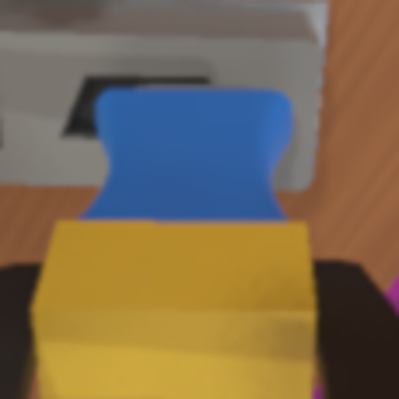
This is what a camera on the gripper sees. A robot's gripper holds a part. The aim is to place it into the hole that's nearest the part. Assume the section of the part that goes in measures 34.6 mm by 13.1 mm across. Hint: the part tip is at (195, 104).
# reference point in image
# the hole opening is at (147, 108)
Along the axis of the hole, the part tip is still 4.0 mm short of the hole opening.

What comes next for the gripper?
Shift the part 10.4 mm left and 4.4 mm away from the camera. Then guide it straight in.
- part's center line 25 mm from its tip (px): (190, 174)
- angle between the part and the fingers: 2.3°
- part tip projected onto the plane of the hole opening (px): (196, 95)
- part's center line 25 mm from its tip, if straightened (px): (192, 172)
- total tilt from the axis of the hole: 1.4°
